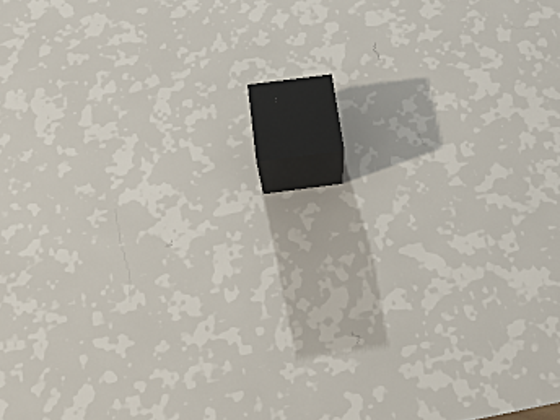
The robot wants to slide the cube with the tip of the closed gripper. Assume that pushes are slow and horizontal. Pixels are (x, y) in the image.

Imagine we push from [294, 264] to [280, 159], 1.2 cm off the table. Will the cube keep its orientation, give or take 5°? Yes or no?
No
